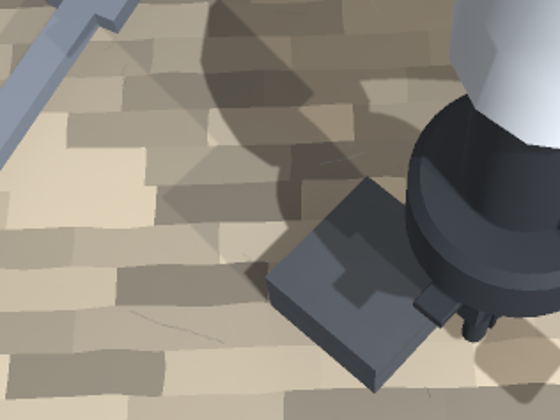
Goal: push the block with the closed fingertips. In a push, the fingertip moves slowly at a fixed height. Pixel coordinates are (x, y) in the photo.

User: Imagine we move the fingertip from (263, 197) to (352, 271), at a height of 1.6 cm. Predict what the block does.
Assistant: It slides along with almost no turn.
